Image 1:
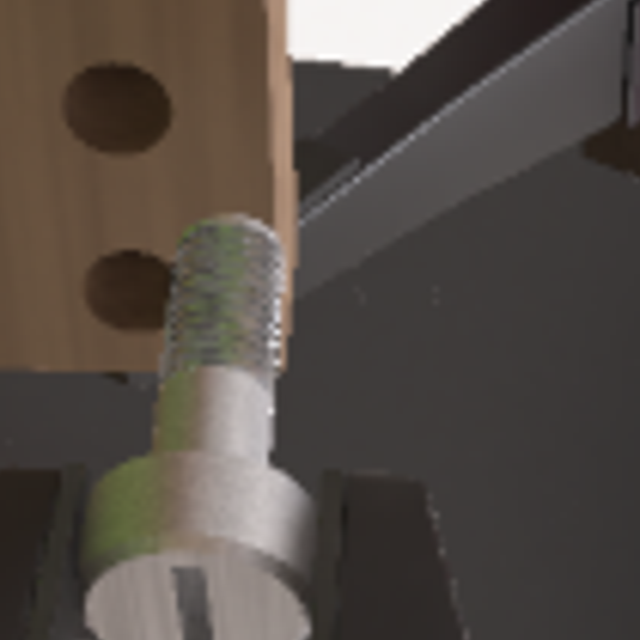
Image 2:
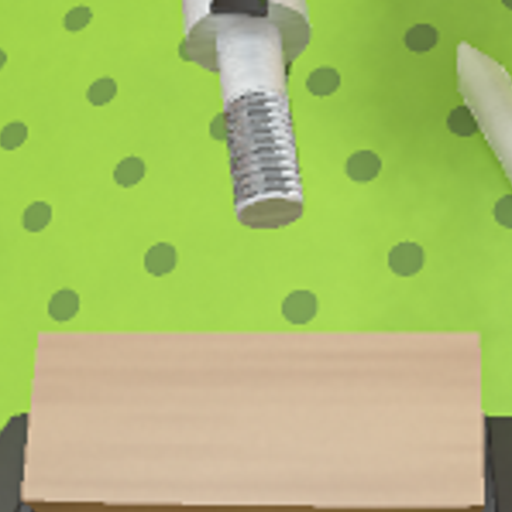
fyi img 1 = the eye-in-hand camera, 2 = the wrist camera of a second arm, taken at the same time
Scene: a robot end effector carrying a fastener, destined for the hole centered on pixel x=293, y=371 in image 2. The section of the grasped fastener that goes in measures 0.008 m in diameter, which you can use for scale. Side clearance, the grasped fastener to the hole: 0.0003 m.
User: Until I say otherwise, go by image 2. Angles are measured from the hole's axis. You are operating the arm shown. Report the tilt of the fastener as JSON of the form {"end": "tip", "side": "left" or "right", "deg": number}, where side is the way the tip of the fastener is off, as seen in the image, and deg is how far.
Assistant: {"end": "tip", "side": "right", "deg": 9}

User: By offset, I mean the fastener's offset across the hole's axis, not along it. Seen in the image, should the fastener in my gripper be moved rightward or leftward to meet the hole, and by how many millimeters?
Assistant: Rightward, 3.2 mm

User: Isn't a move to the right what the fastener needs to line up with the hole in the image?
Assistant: Yes

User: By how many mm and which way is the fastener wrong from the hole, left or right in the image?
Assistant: 3.2 mm left

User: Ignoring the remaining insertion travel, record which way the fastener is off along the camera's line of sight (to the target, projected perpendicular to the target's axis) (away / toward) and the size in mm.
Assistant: Toward, 9.6 mm
